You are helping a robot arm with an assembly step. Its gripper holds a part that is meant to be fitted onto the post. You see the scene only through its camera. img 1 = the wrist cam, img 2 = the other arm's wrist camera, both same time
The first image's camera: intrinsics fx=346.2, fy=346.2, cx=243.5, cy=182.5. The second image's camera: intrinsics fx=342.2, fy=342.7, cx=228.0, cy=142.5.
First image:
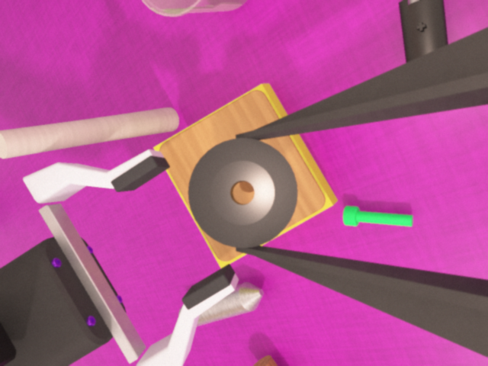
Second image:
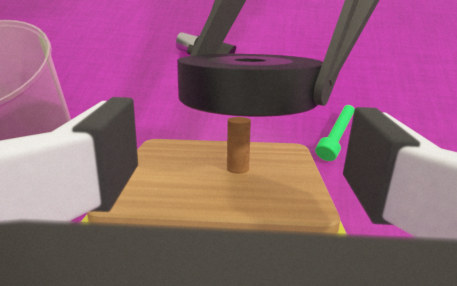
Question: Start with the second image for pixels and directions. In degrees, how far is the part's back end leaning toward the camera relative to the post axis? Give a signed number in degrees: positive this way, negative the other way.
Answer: 0
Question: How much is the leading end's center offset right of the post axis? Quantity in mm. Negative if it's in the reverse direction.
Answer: +3.4
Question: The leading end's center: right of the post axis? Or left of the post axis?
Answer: right
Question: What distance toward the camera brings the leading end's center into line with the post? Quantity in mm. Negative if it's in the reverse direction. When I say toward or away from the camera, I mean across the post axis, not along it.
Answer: -3.7
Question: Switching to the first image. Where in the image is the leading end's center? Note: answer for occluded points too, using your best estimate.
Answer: (244, 192)
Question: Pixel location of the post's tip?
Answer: (248, 183)
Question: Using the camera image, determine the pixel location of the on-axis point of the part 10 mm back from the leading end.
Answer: (242, 192)
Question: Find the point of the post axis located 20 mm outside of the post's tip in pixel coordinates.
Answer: (246, 182)
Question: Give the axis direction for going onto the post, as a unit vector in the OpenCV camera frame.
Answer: [0.06, 0.03, 1.00]
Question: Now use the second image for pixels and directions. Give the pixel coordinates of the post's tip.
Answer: (239, 119)
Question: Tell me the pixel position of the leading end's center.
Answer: (248, 99)
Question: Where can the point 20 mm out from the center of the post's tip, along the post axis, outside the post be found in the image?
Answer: (240, 67)
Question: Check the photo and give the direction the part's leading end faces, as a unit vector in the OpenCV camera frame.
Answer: [-0.01, 0.94, 0.33]
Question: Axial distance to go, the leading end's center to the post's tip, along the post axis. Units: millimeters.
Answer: 9.1 mm
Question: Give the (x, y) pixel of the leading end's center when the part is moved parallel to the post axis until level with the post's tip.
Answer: (247, 122)
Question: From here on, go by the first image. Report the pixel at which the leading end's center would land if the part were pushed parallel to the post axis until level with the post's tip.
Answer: (245, 192)
